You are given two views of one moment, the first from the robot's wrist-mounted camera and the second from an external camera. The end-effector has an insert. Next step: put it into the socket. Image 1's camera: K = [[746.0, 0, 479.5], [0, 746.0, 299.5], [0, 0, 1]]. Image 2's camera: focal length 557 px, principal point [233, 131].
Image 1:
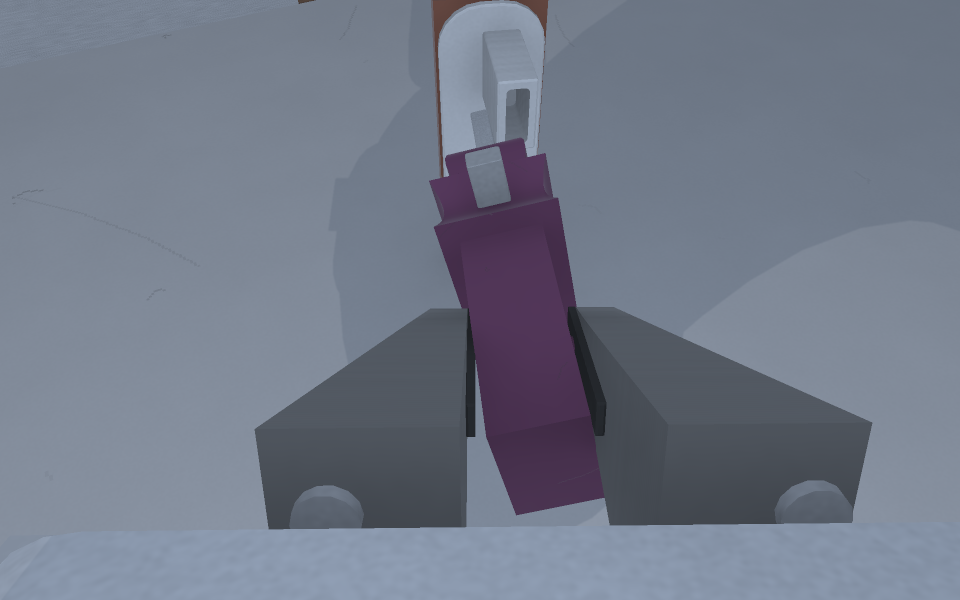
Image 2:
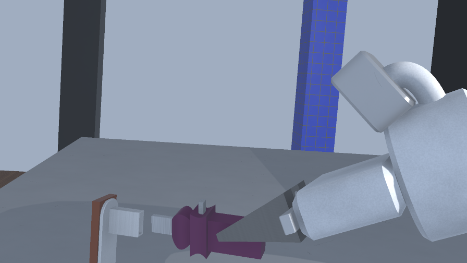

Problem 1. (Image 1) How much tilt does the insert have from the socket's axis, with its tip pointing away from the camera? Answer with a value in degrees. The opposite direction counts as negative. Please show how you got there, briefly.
Tip at [484, 134]
50 mm back along its center line: [523, 335]
If it were straight, that would be at [534, 334]
The difference has a component of 2.0 px nearer to the camera
At about 4.37 px/mm, that's 2.0 / 4.37 = 0.5 mm
Its back end leans asin(0.5 / 50) = 1° that way, so its tip points further from the camera
So: 1

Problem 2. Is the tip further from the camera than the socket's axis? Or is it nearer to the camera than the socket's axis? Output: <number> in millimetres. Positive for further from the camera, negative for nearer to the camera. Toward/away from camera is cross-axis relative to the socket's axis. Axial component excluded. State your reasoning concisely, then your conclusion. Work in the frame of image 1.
Image 1: tip at [484, 134], socket at [517, 117]
Image 2: tip at [152, 222], socket at [141, 223]
Let g be the gap along the axis, d the offset away from image 1's camera, and s the offset to the right in image 1
s ≈ -7.2 mm
In image 1 it looks 1.1 mm out along the axis: 0.57 g + 0.82 d + 0.03 s = 1.1
In image 2 it looks 7.0 mm out along the axis: 0.93 g + 0.19 d + 0.31 s = 7.0
Solving: g = 11.2 mm, d = -6.2 mm
So: -6.2

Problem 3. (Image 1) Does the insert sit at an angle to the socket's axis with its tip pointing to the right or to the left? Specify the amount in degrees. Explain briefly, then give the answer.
Tip at [484, 134]
50 mm back along its center line: [523, 335]
If it were straight, that would be at [534, 334]
The difference has a component of 10.8 px to the left
At about 6.93 px/mm, that's 10.8 / 6.93 = 1.6 mm
Its back end leans asin(1.6 / 50) = 2° that way, so its tip points to the right
So: Right, 2 degrees

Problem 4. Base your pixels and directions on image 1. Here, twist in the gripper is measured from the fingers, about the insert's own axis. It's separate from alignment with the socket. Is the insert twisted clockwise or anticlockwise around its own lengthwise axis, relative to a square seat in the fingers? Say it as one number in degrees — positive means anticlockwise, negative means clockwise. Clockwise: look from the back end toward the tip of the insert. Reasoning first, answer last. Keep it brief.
Across its tip, its midline runs from [476, 136] to [492, 132]
Square in the fingers, that would run from [476, 135] to [492, 134]
So it's rolled about 12° anticlockwise
So: 12

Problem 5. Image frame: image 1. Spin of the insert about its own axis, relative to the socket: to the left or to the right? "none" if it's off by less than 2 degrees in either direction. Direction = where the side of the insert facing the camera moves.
Left

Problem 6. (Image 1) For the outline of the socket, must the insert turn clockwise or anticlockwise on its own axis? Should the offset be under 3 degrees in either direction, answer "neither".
Clockwise
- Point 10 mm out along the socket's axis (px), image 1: [526, 145]
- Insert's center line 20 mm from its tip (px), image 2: [182, 227]
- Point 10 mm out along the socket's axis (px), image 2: [155, 225]
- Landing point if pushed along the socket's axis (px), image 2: [136, 220]
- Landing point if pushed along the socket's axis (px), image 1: [476, 102]
